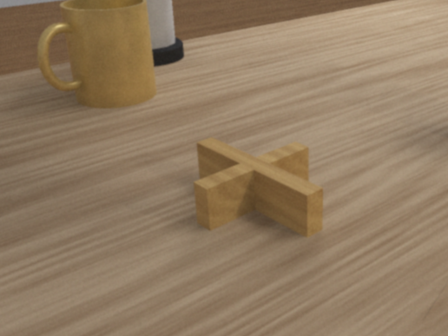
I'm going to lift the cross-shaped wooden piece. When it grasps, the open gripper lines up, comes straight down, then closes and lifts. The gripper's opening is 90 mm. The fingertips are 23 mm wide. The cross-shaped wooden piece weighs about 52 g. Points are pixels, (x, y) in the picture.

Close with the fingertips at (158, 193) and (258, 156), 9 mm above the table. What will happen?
It's held firmly, and lifts cleanly.
